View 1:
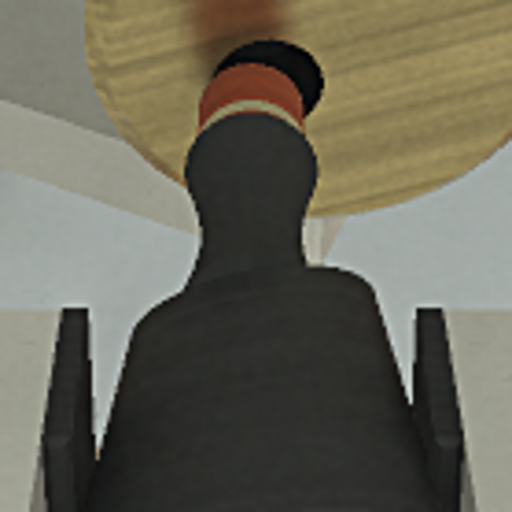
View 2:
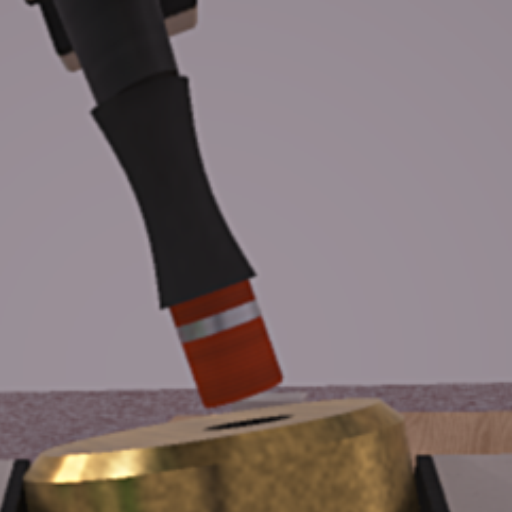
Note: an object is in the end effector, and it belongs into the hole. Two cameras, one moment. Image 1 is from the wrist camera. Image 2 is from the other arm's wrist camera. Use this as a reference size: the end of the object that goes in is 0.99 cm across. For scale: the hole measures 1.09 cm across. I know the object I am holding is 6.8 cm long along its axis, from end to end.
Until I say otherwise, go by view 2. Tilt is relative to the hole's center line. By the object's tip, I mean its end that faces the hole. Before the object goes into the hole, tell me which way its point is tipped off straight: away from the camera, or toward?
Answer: Away

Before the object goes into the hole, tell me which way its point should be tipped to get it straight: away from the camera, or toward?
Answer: Toward

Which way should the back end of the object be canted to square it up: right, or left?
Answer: It should be canted right.

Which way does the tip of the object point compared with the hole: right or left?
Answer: Right

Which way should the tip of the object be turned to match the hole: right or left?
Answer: Left

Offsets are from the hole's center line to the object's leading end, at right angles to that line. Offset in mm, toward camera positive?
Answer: 1.8 mm

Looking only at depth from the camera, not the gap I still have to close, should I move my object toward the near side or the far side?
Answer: Toward the far side.
